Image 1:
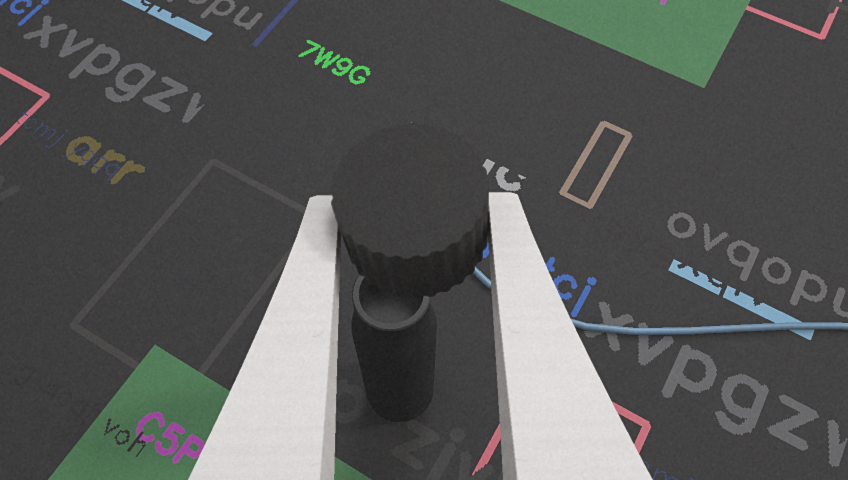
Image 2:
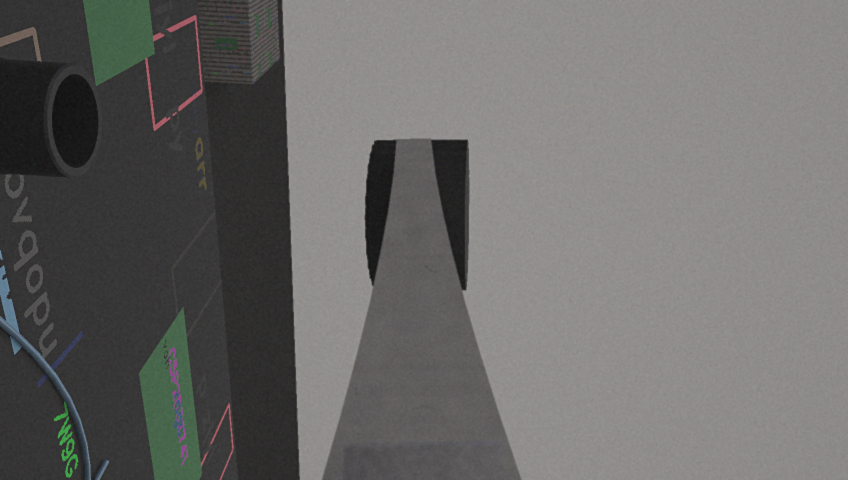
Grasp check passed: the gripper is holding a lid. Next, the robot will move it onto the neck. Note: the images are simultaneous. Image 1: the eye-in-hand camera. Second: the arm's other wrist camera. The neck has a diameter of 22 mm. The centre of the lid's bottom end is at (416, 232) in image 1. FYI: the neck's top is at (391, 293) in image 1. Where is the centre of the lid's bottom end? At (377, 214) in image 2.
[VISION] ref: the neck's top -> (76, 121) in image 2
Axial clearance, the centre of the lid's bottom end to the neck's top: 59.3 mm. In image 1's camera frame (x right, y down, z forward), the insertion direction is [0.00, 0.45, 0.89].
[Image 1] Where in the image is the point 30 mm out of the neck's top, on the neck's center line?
(386, 244)
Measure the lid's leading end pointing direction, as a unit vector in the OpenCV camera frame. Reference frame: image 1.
[0.07, 0.47, 0.88]
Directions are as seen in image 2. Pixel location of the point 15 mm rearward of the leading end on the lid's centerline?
(455, 215)
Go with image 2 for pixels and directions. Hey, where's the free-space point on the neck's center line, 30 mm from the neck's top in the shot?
(230, 130)
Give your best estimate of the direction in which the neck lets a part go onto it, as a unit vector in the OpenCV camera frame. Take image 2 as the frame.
[-1.00, -0.06, 0.03]
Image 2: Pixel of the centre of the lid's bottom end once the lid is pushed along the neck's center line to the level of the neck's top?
(70, 194)
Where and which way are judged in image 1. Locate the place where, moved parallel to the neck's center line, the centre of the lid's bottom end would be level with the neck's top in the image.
(418, 334)
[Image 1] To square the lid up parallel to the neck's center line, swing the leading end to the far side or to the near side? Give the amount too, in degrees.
far side, 1°
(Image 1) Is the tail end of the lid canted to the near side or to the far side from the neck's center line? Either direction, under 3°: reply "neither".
neither
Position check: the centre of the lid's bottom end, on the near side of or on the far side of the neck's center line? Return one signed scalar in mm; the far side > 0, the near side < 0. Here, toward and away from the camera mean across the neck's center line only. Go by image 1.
-13
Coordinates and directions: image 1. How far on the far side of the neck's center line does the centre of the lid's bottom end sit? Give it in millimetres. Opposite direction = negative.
-13
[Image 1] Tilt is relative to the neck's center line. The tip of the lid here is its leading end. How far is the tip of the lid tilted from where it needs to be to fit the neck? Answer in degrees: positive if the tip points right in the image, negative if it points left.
+4°
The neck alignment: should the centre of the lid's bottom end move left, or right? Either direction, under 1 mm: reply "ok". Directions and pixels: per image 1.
left
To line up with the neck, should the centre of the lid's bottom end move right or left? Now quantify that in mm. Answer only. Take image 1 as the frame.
left, 7 mm
